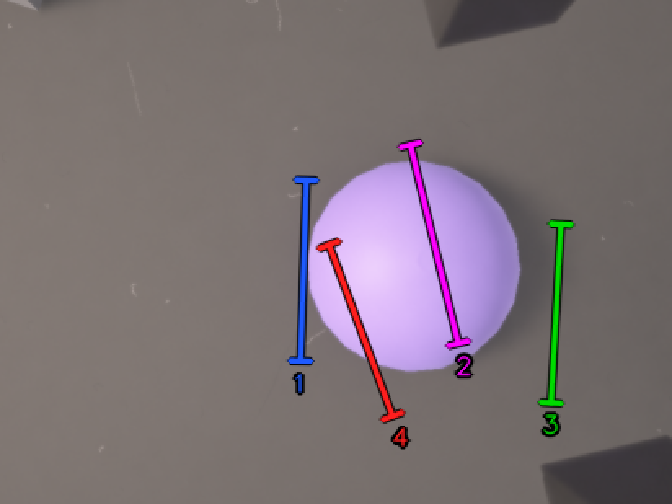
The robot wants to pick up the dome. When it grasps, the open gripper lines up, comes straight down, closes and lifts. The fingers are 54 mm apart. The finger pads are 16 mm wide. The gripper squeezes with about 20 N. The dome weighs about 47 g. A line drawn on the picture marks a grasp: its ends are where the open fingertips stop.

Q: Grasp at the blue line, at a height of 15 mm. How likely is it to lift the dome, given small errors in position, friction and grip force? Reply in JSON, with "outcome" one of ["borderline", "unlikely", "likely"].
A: {"outcome": "unlikely"}
